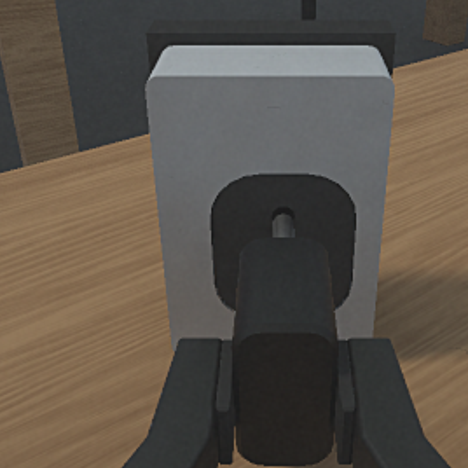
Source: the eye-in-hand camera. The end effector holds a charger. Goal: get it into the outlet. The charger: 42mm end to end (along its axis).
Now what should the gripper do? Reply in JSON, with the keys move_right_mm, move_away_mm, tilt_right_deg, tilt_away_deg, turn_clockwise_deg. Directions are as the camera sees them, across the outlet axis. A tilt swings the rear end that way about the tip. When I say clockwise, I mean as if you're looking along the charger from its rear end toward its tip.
{"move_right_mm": 0.0, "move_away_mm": 0.0, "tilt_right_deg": 0, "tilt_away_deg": 0, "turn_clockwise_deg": 0}
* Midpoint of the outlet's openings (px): (283, 252)
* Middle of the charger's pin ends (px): (283, 257)
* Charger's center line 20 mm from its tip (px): (283, 315)
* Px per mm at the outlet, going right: 4.4
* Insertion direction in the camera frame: [0.00, -0.47, 0.88]
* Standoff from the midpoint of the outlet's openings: 2.0 mm
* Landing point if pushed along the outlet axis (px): (283, 252)
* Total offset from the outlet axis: 0.0 mm
